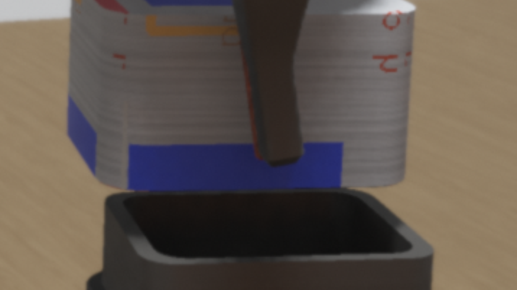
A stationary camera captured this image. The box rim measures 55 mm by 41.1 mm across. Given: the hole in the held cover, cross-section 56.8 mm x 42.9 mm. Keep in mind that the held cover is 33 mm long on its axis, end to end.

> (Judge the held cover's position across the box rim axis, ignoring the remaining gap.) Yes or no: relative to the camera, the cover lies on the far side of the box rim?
Yes
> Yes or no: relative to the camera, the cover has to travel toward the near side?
Yes
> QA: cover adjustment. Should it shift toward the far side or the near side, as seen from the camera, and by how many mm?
Near side, 13.5 mm
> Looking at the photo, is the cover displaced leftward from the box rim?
Yes
